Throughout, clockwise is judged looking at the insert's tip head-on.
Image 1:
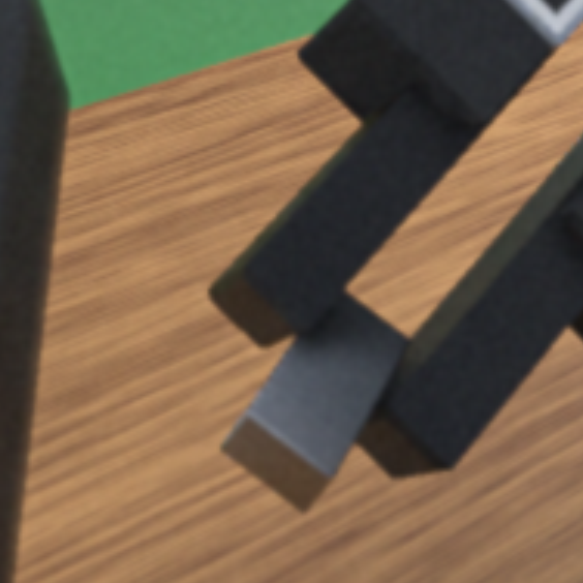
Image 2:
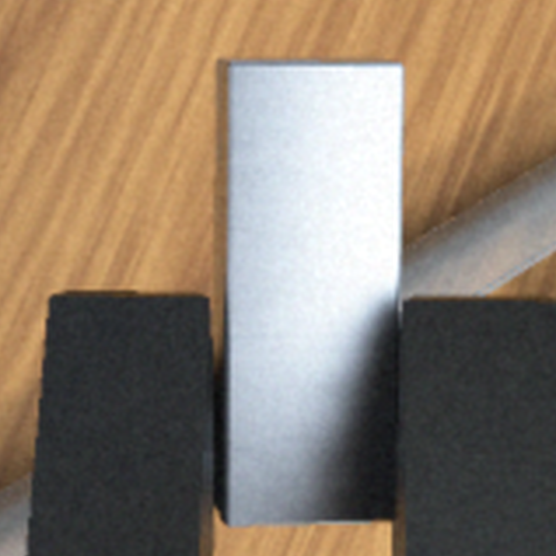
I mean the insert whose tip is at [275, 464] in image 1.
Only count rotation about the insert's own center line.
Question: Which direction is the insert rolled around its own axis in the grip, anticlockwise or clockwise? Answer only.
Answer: Anticlockwise
